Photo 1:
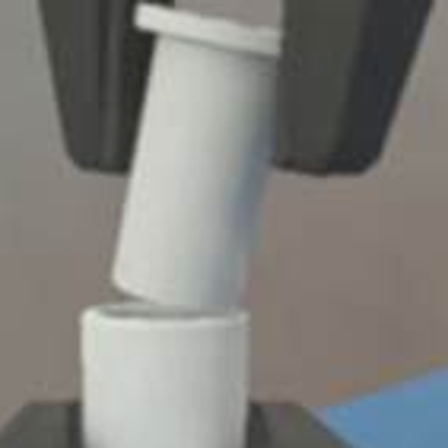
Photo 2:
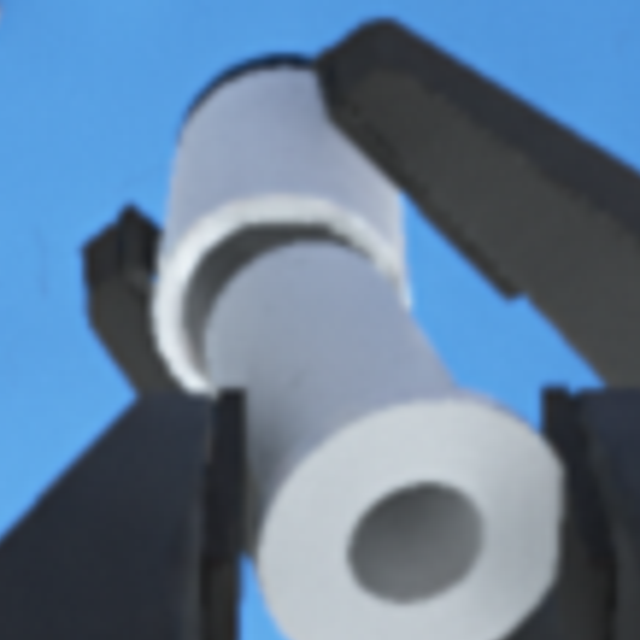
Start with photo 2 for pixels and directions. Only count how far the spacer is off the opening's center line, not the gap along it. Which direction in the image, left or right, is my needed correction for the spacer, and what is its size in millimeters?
Left, 2 mm
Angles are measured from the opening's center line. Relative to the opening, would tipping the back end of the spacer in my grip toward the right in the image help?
No
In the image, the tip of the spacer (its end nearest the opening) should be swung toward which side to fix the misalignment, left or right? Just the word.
right
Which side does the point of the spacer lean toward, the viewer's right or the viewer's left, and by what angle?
The viewer's left, 14°
